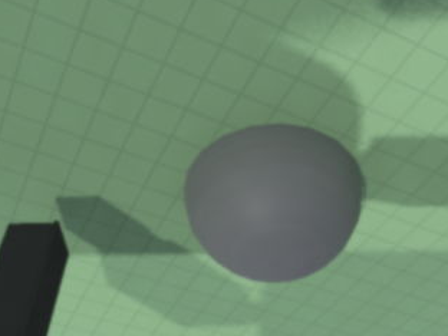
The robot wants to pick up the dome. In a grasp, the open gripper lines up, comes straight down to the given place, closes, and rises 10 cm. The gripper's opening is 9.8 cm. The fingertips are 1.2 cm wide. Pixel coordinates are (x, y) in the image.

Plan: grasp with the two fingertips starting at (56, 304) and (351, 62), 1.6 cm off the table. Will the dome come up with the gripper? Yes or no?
No
